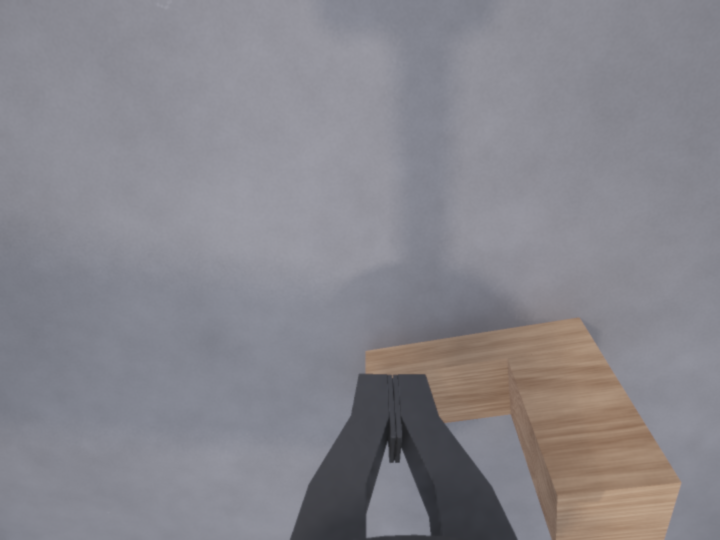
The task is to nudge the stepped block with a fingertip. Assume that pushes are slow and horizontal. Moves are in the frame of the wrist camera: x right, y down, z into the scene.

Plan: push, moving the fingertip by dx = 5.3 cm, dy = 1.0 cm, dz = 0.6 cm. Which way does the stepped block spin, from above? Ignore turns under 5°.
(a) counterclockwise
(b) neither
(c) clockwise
c

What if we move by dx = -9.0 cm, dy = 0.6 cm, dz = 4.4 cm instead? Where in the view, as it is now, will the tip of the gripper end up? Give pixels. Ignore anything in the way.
(166, 372)
